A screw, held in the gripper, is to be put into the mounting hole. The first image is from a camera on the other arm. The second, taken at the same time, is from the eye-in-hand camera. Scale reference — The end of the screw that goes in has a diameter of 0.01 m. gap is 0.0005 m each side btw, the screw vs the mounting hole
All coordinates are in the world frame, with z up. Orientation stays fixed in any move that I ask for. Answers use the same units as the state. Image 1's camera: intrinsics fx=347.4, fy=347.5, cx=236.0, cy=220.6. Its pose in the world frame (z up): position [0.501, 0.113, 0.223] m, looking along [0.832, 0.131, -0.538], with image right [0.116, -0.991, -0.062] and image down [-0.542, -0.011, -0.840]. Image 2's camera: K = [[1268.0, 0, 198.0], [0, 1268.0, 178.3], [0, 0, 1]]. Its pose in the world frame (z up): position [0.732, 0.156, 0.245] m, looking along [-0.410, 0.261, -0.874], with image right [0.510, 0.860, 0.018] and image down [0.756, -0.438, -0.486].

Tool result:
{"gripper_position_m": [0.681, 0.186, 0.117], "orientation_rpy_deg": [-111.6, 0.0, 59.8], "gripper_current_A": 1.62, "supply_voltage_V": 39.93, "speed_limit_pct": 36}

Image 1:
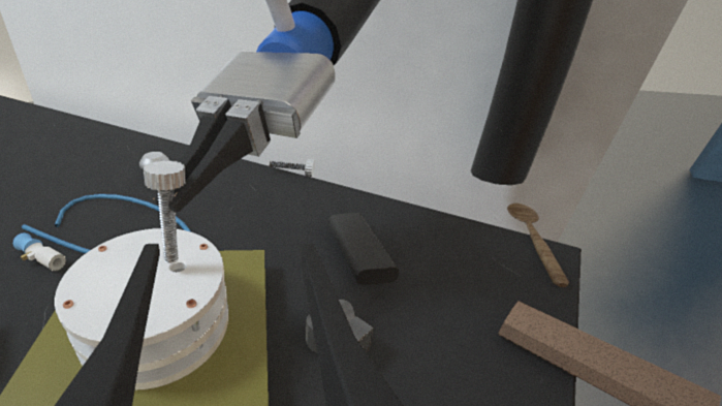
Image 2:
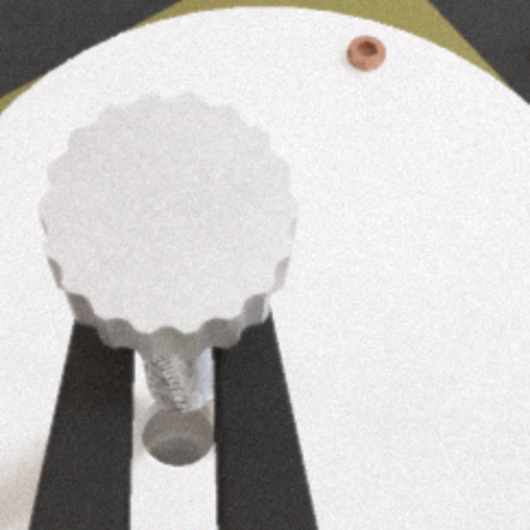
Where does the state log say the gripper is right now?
[0.681, 0.186, 0.117]

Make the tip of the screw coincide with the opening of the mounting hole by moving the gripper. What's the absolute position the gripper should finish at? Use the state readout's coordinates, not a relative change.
[0.684, 0.184, 0.108]

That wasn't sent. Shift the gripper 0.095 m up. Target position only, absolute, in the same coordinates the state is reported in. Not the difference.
[0.681, 0.186, 0.212]

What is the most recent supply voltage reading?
39.93 V
